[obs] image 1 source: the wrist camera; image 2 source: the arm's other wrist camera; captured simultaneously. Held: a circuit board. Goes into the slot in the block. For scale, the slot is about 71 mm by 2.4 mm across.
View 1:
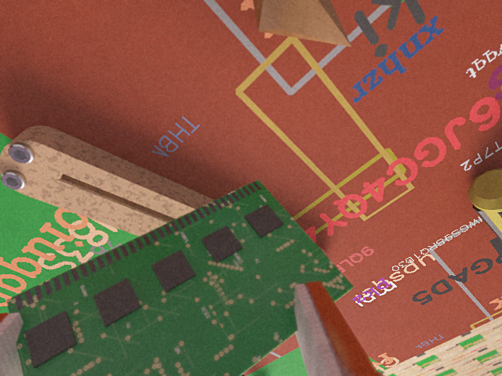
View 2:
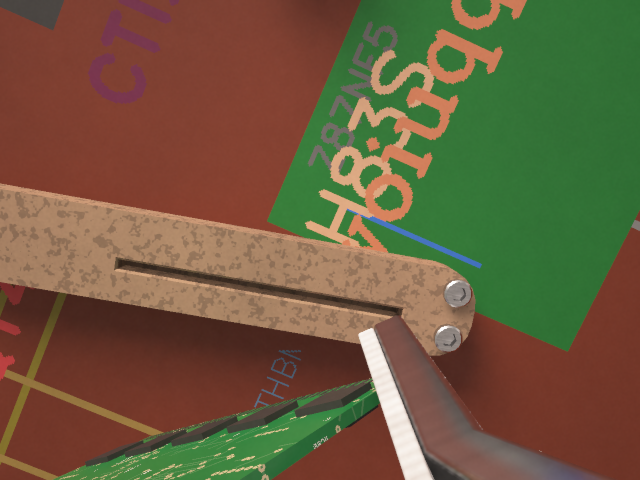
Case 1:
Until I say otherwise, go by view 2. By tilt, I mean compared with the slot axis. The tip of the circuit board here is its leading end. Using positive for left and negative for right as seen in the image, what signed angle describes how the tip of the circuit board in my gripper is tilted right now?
-33.3°
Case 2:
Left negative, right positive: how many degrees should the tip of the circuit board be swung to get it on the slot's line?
-33.3°
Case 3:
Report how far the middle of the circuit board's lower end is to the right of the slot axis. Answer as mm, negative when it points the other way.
8.0
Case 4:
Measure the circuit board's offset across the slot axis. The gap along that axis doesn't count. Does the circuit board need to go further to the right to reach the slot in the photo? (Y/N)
N
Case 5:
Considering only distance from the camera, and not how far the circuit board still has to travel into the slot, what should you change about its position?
Move it closer to the camera
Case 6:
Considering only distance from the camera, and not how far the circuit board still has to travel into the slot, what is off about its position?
It is too far from the camera
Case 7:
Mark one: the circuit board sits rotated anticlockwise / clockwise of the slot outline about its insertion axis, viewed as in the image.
anticlockwise
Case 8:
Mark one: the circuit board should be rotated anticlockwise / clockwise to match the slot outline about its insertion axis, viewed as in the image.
clockwise
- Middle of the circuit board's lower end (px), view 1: [154, 230]
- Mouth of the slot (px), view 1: [160, 216]
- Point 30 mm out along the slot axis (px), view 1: [145, 280]
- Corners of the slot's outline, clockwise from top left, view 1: [63, 175], [240, 245], [237, 249], [61, 180]
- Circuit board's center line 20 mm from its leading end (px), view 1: [188, 290]
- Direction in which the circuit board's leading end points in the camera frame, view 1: [-0.57, -0.66, 0.48]
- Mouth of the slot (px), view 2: [261, 289]
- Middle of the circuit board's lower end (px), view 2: [257, 412]
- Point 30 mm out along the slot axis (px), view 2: [243, 324]
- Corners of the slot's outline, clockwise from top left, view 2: [120, 260], [400, 309], [398, 318], [119, 269]
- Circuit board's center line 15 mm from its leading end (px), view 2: [199, 441]
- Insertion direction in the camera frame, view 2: [-0.01, -0.11, 0.99]
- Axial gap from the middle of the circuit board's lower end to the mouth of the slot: 27.6 mm
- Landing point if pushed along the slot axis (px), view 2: [270, 361]
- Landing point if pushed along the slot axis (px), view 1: [167, 176]
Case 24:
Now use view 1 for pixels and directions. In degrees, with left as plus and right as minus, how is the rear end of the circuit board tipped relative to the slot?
-33.9°
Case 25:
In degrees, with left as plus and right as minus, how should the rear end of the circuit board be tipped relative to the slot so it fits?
+33.9°
